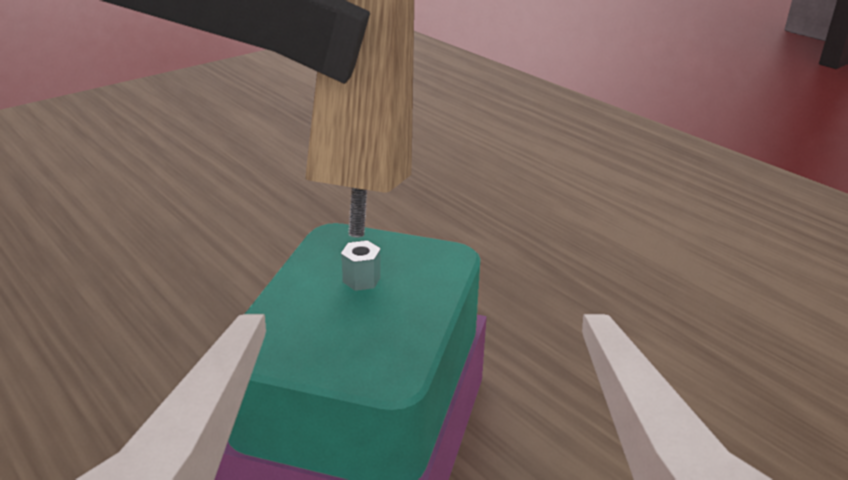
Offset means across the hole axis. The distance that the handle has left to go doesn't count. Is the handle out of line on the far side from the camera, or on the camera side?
On the camera side, 3.5 mm.
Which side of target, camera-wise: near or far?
Near.
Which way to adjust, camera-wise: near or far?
Far.
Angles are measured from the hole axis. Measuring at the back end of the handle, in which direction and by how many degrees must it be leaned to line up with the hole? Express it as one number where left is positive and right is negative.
+5°
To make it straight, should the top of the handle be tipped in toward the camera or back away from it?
It should be tipped 12 degrees in toward the camera.
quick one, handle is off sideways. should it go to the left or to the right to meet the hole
to the right
